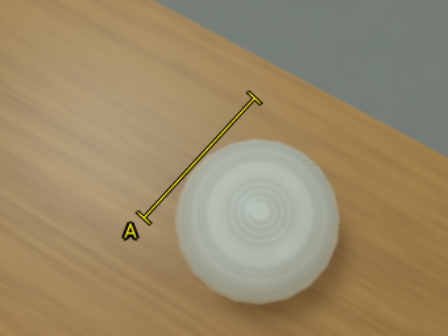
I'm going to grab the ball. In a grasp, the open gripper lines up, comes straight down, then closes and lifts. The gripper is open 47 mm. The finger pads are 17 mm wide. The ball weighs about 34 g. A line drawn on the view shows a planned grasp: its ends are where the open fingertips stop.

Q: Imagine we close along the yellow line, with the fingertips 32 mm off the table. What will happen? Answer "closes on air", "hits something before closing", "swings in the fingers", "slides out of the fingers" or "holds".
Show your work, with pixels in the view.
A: Open fingertips: (143, 217) and (254, 98)
Way in: clear.
The fingers overlap it by 9 mm from their tips.
They meet a corner or a slope.
That's too steep for friction to hold.
Answer: slides out of the fingers
